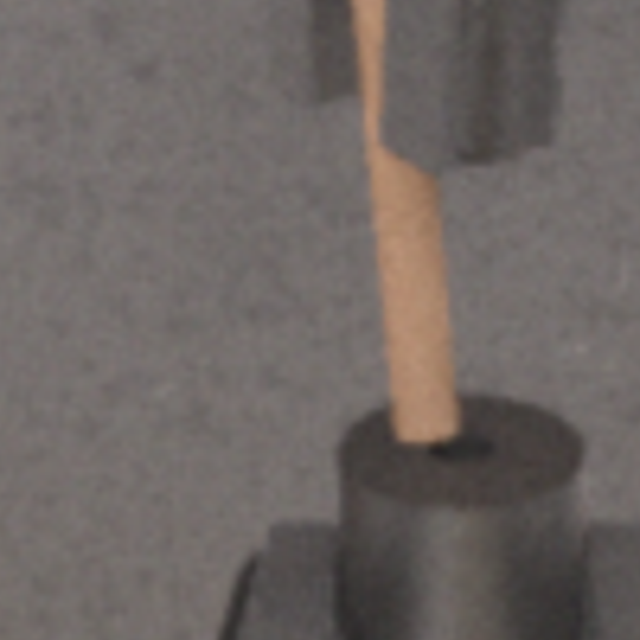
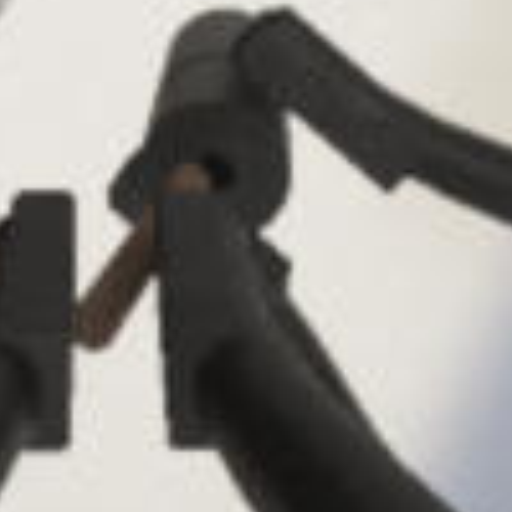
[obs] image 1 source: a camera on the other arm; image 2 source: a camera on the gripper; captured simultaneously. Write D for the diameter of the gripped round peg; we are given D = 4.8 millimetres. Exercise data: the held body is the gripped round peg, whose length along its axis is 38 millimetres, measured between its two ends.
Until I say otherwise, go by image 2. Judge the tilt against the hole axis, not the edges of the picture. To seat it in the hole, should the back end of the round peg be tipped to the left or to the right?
right
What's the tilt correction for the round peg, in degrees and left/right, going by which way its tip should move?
10° left
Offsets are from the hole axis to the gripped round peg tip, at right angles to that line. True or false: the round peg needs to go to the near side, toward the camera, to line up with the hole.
True
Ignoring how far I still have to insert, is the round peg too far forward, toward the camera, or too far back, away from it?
It's too far back.
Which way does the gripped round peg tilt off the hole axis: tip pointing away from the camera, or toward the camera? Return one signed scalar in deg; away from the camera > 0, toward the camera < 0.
1
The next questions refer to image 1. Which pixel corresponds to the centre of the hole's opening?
[461, 447]
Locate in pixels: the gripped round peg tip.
[427, 431]
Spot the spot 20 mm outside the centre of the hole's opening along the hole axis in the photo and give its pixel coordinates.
[460, 193]
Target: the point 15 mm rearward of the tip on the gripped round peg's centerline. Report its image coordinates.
[409, 237]
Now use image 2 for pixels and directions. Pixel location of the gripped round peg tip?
[189, 182]
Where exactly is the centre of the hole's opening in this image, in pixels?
[213, 173]
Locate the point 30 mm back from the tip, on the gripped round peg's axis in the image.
[117, 289]
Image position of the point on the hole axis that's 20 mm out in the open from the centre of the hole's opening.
[205, 248]
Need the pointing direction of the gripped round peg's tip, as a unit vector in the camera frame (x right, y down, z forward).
[0.31, -0.22, 0.93]
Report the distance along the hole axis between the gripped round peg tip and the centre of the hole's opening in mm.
0.6 mm
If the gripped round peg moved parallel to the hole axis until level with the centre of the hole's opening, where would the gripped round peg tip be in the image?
[190, 180]
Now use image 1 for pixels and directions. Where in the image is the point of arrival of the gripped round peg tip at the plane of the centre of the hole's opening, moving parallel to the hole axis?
[427, 438]
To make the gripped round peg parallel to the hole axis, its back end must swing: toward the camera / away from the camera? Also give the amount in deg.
Toward, 9 degrees
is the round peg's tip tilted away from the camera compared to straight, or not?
no
